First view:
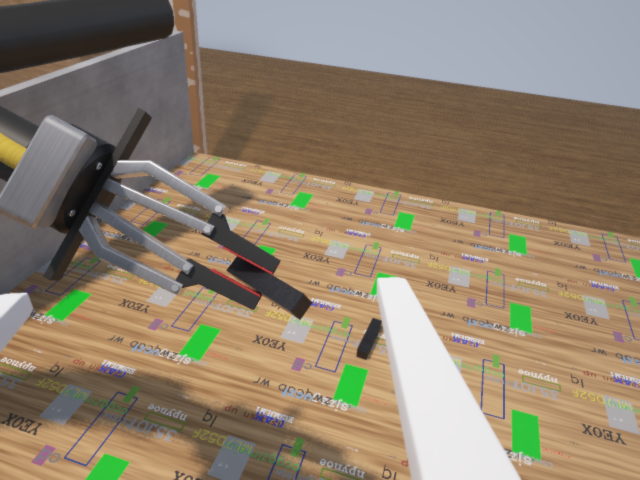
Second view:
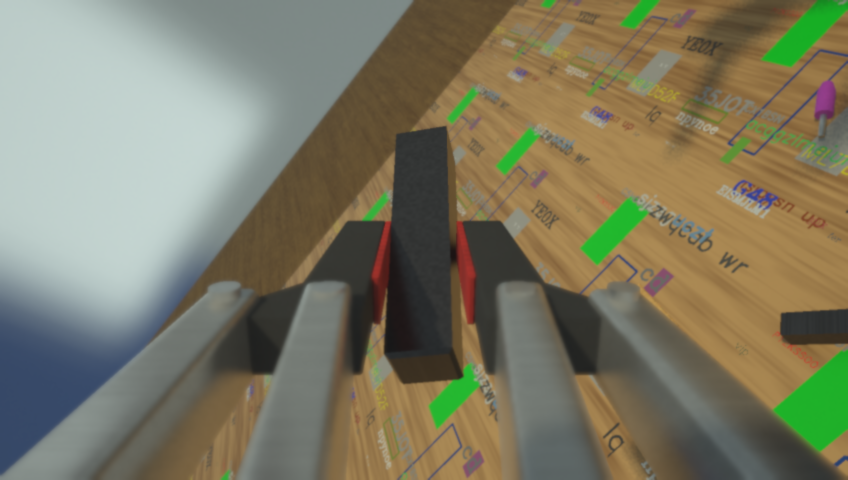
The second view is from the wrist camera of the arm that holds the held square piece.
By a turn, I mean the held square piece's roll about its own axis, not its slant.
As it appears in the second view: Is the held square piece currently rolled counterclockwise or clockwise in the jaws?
counterclockwise

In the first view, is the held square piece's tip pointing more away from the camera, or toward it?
toward

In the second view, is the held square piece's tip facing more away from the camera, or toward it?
away

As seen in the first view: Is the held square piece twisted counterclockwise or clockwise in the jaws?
clockwise

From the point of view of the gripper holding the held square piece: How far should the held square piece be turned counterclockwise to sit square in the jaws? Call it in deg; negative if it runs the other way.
-12
